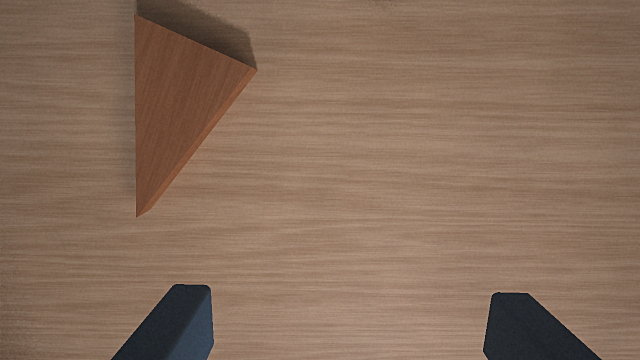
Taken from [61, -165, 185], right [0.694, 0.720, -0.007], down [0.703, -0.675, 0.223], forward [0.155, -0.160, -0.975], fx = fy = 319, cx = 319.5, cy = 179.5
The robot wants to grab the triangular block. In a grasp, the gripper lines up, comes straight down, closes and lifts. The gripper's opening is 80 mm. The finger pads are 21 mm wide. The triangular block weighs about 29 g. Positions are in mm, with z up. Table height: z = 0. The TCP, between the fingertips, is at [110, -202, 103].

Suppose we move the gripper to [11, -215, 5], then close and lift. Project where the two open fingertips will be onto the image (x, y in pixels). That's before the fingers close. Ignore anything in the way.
[122, 102] and [267, 105]

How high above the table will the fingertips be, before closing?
5 mm

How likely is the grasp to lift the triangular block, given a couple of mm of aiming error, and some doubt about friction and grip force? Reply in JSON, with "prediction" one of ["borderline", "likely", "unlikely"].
{"prediction": "likely"}

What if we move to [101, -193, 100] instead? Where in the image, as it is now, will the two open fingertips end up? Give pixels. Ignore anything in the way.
[213, 273] and [486, 280]

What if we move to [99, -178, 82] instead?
[256, 213] and [491, 219]

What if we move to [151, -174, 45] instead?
[356, 259] and [524, 263]

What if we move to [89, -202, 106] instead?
[150, 274] and [445, 282]
